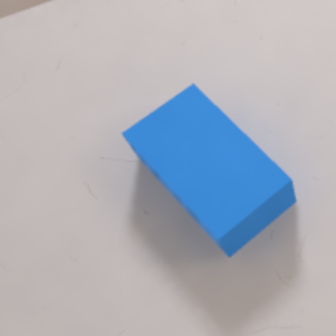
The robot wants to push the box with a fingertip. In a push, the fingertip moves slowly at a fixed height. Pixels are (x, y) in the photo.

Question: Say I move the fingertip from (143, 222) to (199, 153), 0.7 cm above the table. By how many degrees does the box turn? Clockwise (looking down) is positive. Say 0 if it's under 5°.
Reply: 34
